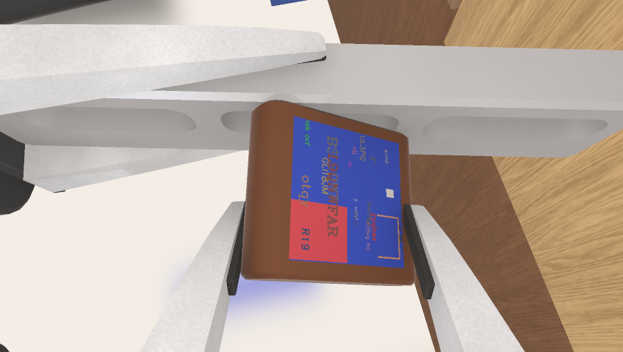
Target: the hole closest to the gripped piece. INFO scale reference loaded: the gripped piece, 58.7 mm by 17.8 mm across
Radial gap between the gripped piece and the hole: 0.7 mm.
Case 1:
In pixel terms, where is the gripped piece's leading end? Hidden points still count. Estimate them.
(334, 125)

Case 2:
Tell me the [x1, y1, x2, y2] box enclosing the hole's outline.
[221, 110, 398, 136]

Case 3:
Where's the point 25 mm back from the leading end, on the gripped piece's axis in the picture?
(334, 196)

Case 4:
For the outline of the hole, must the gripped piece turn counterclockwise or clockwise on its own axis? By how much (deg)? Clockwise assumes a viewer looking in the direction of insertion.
30 degrees counterclockwise

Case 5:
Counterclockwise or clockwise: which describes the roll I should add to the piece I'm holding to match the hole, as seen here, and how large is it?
Counterclockwise, 30°.

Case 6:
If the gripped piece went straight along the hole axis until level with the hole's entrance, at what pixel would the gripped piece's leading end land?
(334, 125)

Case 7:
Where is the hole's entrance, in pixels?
(309, 124)

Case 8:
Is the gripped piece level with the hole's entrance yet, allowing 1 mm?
yes

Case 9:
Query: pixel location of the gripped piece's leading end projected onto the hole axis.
(309, 125)

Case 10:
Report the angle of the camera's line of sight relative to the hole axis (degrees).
66

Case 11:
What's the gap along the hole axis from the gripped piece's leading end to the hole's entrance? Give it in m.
0.0002 m

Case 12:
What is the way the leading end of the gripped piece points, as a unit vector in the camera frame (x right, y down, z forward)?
[0.02, -0.96, 0.29]

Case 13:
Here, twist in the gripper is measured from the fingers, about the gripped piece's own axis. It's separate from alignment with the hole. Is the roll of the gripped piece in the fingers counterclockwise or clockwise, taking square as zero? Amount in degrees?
30 degrees clockwise
